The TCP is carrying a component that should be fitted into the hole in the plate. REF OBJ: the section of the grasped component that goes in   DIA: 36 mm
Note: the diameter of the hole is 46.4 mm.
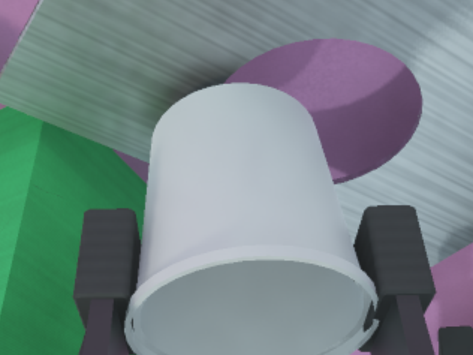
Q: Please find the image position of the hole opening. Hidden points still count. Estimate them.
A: (314, 122)
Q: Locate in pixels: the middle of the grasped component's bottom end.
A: (234, 146)
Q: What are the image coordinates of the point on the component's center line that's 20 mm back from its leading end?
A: (241, 219)
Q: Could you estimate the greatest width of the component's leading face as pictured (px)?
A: 165 px
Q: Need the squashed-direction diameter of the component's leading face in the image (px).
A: 115 px
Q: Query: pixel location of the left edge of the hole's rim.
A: (209, 133)
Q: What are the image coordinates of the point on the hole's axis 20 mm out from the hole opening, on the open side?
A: (325, 194)
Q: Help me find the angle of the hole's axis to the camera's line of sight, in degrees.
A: 47°
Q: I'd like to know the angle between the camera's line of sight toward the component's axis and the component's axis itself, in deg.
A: 46°
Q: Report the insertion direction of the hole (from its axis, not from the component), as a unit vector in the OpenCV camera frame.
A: [-0.01, -0.76, 0.65]
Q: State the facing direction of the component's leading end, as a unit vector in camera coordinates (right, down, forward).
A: [-0.05, -0.73, 0.68]
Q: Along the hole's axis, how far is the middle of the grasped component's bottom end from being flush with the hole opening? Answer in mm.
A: 4 mm
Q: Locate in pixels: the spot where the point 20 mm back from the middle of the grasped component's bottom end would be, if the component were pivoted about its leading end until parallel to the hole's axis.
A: (237, 221)
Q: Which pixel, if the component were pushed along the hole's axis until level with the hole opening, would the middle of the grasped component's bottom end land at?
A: (233, 131)
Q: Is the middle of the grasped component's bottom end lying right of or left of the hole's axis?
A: left
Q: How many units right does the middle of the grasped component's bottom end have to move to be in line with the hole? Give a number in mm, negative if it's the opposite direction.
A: 18
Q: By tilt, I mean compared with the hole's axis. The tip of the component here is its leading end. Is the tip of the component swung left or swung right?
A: It's swung left.
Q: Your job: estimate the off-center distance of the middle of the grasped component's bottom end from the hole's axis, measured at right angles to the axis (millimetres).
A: 18 mm
